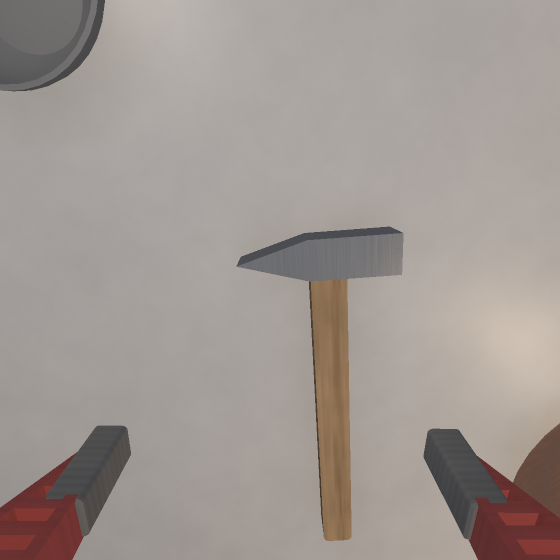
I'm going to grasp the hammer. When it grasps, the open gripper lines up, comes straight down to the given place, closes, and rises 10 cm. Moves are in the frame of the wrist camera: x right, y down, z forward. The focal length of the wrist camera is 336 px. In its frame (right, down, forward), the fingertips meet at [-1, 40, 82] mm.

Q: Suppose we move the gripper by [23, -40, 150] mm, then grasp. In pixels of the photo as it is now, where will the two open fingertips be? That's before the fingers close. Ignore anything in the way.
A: [260, 279] and [365, 280]

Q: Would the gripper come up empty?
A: No.

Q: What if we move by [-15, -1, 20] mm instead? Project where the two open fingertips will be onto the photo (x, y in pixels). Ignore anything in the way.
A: [108, 407] and [346, 409]

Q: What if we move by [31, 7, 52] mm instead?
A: [266, 395] and [445, 396]

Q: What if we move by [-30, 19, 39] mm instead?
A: [93, 441] and [293, 443]
